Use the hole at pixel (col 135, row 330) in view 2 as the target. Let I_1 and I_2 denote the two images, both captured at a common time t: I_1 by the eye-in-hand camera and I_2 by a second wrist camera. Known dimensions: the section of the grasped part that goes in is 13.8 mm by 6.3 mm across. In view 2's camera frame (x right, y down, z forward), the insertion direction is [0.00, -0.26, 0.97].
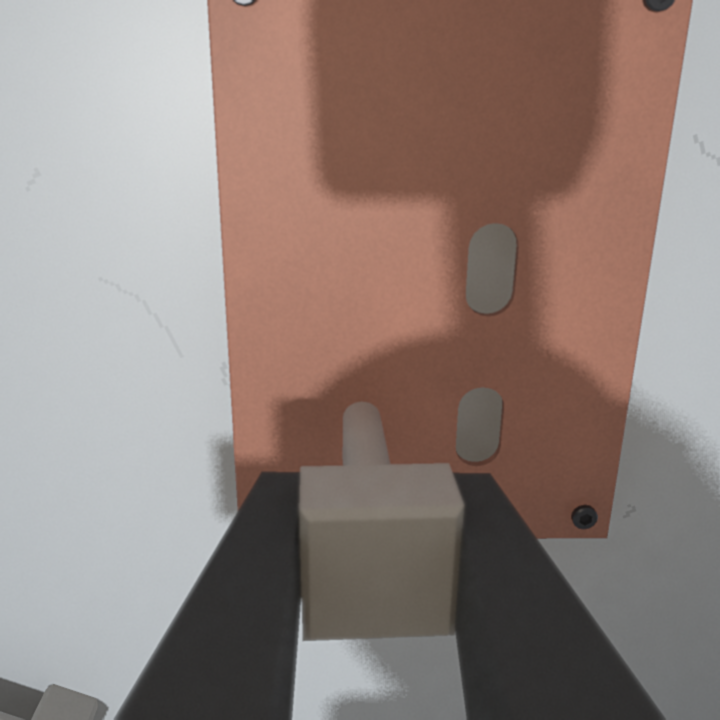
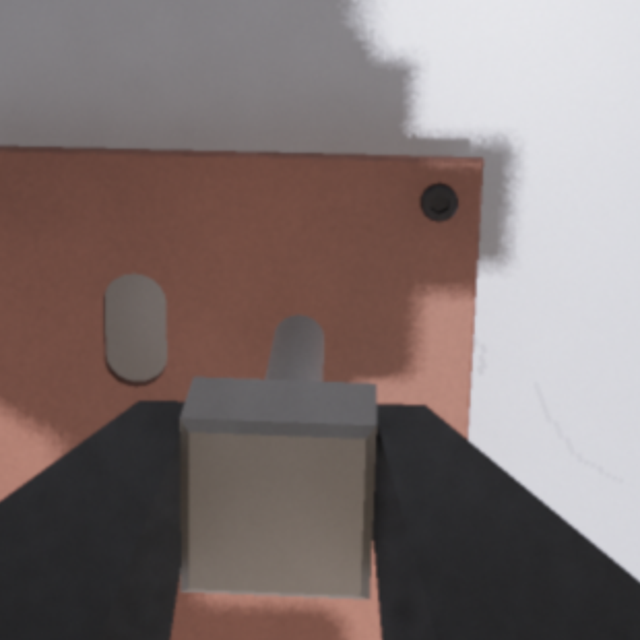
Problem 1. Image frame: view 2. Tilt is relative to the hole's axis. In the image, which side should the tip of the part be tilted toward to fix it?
Left

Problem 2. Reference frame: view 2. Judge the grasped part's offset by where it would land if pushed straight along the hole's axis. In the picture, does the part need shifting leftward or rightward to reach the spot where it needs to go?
It needs shifting leftward.

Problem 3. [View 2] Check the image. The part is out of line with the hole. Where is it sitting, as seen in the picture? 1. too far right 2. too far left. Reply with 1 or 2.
1
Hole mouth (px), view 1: x=479, y=427
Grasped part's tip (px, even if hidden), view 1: x=361, y=437
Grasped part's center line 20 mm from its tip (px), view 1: x=370, y=501
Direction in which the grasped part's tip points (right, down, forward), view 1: [-0.06, -0.36, 0.93]
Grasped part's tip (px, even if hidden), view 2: x=298, y=364
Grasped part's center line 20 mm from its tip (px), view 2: x=287, y=435
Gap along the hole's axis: 7 mm
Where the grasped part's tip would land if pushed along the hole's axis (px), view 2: x=299, y=345
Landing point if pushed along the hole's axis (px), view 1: x=360, y=420

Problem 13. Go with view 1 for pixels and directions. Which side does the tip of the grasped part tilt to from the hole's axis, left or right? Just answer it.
Left

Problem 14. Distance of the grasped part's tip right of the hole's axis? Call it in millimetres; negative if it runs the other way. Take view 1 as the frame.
-21

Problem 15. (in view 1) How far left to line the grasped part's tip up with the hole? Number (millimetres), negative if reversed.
-21
